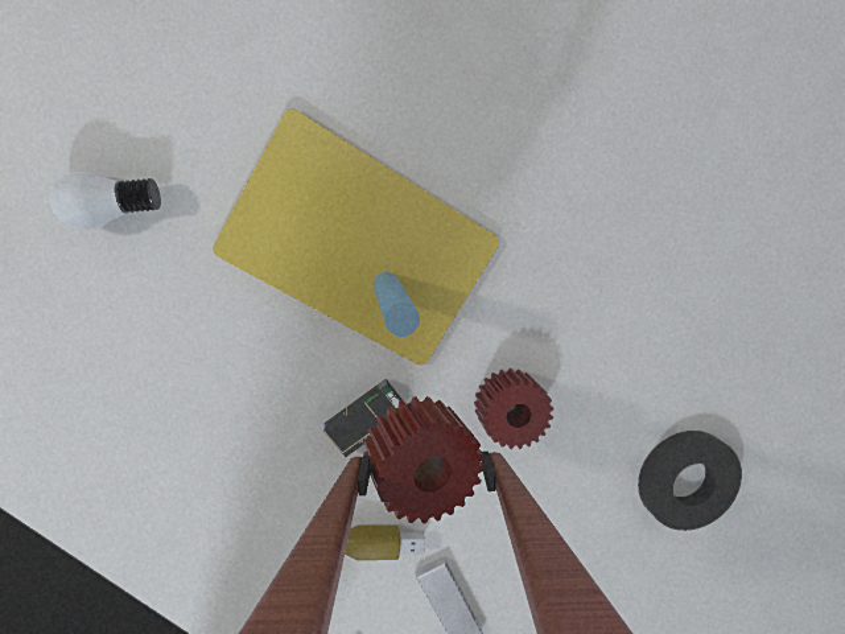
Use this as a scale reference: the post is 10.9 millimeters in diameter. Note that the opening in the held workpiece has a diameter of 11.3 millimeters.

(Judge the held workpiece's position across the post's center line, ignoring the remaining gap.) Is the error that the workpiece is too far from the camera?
Yes
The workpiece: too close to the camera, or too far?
Too far
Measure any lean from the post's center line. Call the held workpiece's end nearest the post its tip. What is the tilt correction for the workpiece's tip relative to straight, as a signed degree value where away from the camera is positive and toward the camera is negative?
+6.9°
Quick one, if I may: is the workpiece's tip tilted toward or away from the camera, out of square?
Toward
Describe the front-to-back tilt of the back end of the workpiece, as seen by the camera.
Leaning away from the camera
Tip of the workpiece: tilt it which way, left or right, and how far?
8.6° to the right
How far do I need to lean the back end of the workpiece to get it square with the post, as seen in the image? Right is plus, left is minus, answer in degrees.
-8.6°
